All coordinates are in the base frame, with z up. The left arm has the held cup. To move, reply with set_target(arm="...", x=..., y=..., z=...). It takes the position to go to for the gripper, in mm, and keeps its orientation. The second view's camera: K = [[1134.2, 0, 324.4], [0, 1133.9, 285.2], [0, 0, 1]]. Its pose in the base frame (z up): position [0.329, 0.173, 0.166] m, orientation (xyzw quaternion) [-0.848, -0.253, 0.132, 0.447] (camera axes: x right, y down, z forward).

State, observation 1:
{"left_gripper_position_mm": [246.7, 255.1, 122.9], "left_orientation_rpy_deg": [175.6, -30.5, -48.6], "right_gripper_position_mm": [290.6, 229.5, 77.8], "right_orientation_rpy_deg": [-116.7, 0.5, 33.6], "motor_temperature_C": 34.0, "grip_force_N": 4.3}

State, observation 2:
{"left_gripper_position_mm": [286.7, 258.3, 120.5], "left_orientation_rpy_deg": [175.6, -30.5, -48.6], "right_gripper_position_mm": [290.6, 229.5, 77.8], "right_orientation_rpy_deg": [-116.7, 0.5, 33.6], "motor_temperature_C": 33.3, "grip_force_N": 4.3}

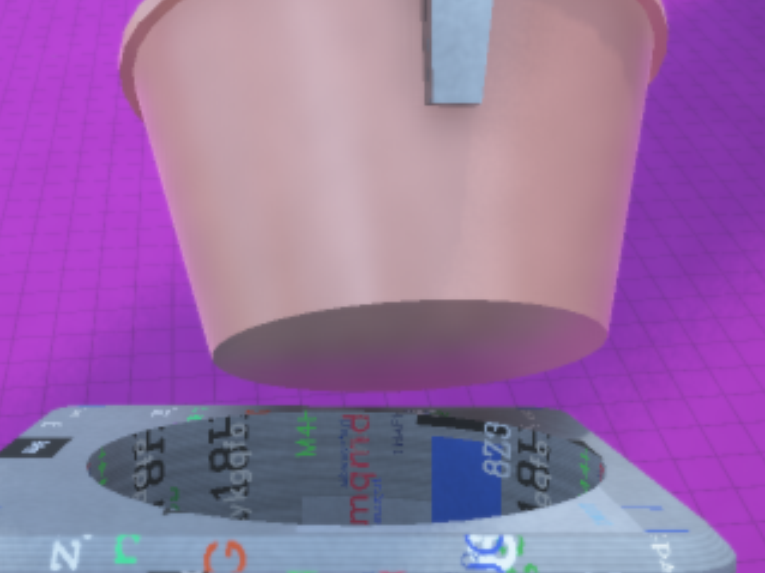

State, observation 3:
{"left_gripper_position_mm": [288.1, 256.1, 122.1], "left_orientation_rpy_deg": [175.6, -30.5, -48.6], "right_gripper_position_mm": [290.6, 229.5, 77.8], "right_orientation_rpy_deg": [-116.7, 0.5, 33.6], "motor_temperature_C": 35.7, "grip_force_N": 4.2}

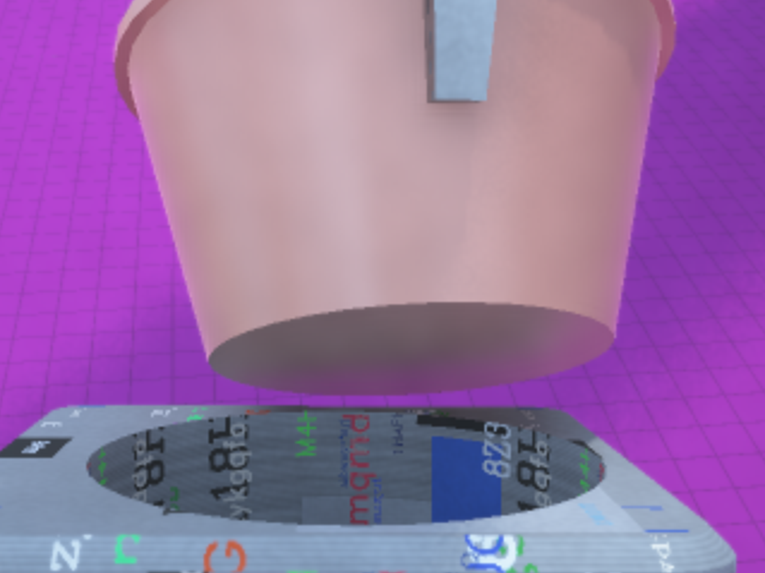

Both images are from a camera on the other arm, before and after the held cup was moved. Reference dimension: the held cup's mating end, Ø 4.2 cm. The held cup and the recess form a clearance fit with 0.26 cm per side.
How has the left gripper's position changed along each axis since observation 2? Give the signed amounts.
[1.4, -2.2, 1.6]
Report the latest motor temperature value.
35.7 C
